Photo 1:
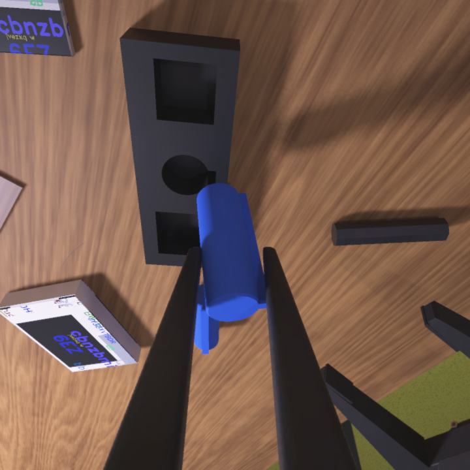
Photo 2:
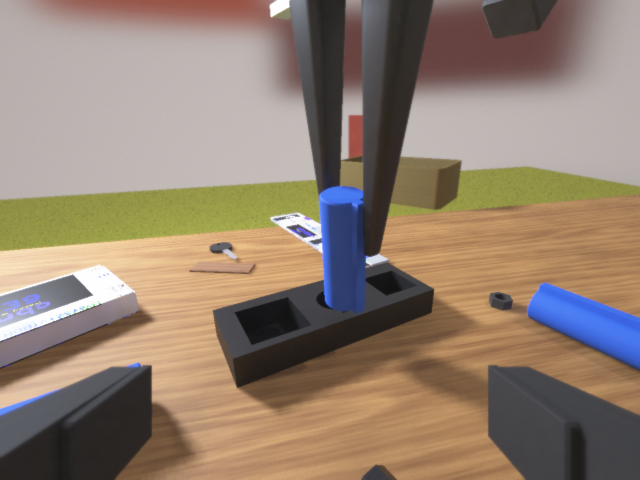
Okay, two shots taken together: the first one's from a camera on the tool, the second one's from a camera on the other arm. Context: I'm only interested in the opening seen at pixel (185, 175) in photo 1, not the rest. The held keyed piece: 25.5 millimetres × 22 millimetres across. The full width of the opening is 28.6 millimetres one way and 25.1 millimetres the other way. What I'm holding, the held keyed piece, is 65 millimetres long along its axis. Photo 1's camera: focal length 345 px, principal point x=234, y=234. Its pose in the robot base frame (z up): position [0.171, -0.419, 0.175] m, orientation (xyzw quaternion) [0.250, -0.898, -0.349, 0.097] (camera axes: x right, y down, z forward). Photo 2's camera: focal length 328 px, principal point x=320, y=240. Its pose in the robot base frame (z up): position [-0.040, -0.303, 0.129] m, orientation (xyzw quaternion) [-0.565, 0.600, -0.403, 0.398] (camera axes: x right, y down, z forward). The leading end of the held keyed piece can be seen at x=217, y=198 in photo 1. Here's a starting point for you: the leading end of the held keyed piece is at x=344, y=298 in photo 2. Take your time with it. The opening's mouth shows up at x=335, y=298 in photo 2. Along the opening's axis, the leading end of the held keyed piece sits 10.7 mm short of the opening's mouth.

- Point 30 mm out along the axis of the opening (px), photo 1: x=178, y=211
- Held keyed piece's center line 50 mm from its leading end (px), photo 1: x=229, y=278
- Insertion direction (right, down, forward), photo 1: [0.00, -0.68, 0.74]
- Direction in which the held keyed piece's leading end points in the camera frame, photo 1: [-0.13, -0.75, 0.64]
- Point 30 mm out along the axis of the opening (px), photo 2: x=335, y=255
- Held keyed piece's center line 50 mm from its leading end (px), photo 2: x=342, y=222
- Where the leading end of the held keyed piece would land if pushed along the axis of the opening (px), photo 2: x=344, y=314
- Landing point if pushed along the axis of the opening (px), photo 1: x=218, y=186
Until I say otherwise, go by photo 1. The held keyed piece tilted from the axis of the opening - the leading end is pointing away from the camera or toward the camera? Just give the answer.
Toward
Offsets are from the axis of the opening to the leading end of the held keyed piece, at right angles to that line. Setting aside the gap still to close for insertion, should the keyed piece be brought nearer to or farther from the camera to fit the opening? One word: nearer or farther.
nearer
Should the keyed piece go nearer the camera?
Yes
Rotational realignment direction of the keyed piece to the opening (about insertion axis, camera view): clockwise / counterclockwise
clockwise
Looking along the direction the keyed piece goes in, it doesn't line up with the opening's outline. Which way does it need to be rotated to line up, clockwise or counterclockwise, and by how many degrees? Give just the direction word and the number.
clockwise 6
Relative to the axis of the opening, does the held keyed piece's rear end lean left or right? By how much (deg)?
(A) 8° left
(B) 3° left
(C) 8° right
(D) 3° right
C
